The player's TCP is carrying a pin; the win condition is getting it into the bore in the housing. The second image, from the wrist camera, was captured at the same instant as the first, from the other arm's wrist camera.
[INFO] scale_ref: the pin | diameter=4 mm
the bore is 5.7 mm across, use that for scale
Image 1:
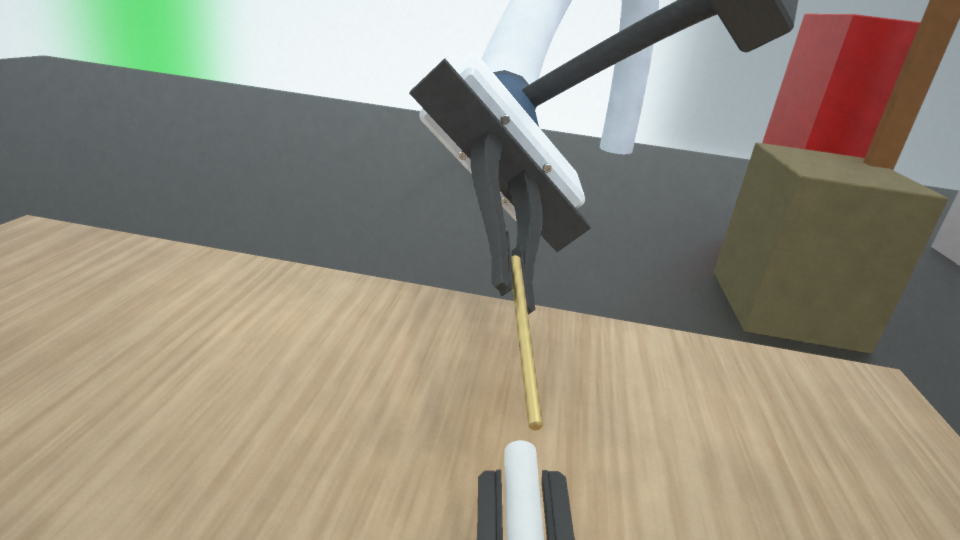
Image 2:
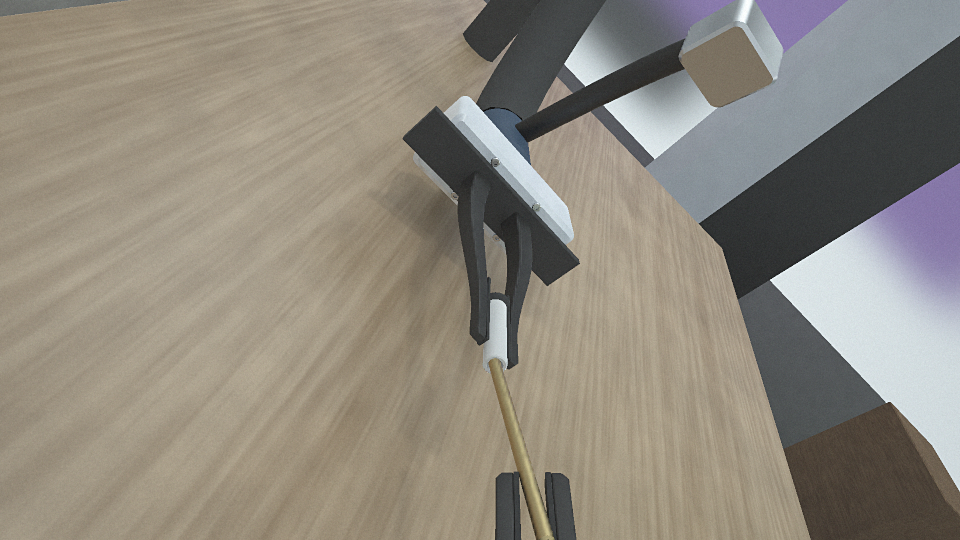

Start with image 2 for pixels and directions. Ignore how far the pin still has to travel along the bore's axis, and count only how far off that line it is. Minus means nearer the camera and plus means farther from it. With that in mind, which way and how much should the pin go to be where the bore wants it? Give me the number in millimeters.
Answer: +5.7 mm

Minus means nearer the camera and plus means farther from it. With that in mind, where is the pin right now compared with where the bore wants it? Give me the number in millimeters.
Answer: -5.7 mm

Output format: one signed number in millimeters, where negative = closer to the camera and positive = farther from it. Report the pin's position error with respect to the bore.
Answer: -5.7

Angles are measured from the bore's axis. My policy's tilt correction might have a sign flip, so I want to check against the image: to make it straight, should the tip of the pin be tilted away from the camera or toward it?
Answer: The tip should be tilted toward the camera.

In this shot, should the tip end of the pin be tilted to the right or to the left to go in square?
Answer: It should be tilted to the right.

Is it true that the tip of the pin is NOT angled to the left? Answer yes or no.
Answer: no

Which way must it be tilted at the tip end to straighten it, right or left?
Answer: right
